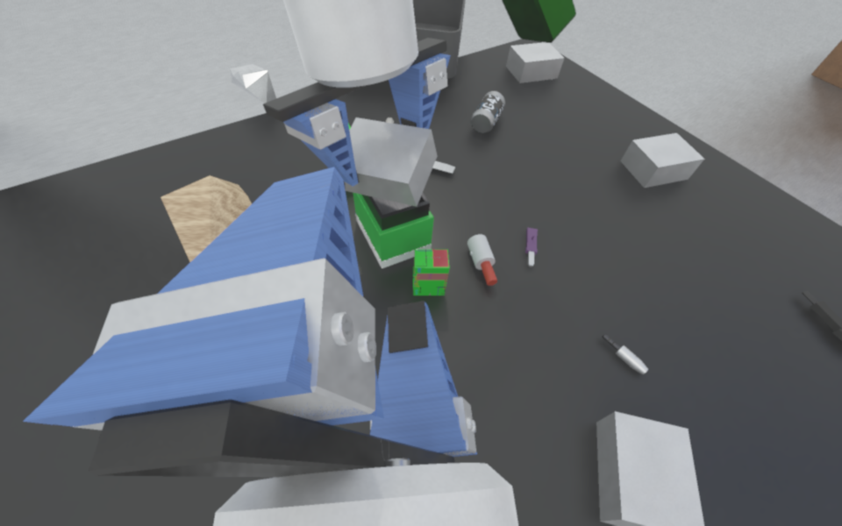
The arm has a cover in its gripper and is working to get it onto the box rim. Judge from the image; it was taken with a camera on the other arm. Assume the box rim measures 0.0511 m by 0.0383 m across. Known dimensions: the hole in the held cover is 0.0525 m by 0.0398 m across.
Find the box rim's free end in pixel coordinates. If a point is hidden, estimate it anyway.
(391, 187)
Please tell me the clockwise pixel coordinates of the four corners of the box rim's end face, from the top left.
(355, 173), (400, 160), (429, 203), (381, 218)
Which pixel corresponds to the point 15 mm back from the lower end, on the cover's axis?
(385, 160)
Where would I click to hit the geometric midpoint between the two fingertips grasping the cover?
(383, 161)
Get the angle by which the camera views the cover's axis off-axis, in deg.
40
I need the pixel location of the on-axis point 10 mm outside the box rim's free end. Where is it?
(391, 177)
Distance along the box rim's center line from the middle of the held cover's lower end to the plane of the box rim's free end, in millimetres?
17.2 mm
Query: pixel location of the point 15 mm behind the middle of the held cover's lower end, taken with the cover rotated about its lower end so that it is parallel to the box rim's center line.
(390, 156)
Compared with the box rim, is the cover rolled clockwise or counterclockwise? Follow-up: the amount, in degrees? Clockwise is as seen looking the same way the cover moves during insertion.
43 degrees counterclockwise
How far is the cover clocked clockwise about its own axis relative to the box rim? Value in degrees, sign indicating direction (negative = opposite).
-43
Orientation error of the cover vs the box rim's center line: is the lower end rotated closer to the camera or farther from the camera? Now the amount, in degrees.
11 degrees farther
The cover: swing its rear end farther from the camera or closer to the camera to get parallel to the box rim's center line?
farther
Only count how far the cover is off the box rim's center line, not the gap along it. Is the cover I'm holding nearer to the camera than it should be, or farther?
It's nearer than it should be.
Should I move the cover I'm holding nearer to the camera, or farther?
I should move it farther.
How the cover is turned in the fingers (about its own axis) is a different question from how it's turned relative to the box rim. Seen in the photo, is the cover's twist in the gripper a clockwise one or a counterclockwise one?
It's a counterclockwise twist.
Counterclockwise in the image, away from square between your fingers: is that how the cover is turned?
Yes
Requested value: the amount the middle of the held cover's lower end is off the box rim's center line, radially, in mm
3.9
